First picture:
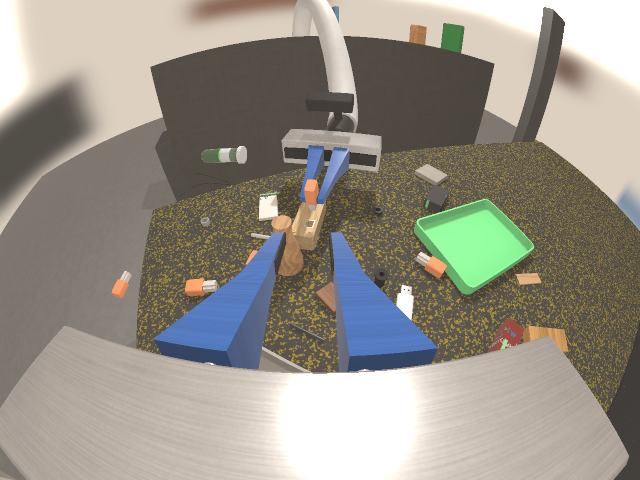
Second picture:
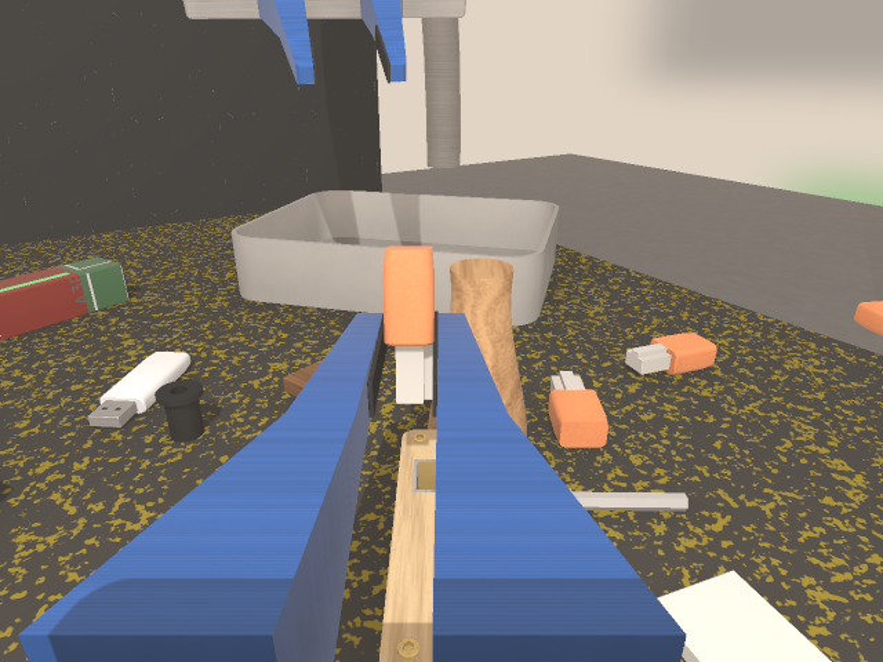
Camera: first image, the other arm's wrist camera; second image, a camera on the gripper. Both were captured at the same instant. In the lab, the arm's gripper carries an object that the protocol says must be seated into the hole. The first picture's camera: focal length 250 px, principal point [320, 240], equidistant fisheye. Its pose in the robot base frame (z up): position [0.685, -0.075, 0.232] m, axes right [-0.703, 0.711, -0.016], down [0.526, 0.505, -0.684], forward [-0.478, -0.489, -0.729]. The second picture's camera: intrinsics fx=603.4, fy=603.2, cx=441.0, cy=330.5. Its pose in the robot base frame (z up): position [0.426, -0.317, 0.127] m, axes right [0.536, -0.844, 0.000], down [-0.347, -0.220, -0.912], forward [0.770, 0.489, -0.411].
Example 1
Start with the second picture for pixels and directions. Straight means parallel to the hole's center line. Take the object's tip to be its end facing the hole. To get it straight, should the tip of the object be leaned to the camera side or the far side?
Lean it 13° to the far side.

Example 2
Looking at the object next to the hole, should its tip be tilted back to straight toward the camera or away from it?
Its tip should be tilted back away from the camera.

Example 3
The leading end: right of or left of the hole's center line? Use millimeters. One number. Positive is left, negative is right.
+4.6

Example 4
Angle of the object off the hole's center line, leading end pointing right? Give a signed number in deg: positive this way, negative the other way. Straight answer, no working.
0

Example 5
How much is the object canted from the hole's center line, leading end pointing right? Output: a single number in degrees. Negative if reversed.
0

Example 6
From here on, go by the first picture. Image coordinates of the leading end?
[313, 206]

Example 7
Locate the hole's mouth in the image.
[310, 223]

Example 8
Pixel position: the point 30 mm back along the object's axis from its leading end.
[311, 189]

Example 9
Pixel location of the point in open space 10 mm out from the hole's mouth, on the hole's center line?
[310, 217]

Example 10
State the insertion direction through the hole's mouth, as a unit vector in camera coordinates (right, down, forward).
[0.02, 0.68, 0.73]

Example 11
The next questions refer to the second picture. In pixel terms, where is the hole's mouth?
[430, 475]

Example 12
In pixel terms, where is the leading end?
[411, 397]

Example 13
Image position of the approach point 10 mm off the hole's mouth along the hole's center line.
[429, 444]

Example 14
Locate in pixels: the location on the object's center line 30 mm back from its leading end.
[409, 278]

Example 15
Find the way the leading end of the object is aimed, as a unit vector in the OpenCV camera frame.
[0.00, 0.98, 0.19]

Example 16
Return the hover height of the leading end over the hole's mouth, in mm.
25.7 mm

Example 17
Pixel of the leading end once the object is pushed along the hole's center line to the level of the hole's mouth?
[413, 480]

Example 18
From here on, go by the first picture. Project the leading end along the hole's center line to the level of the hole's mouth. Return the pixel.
[314, 223]

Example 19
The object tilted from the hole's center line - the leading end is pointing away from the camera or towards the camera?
away

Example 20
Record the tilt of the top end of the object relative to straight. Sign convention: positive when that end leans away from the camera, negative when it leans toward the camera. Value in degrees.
-13°
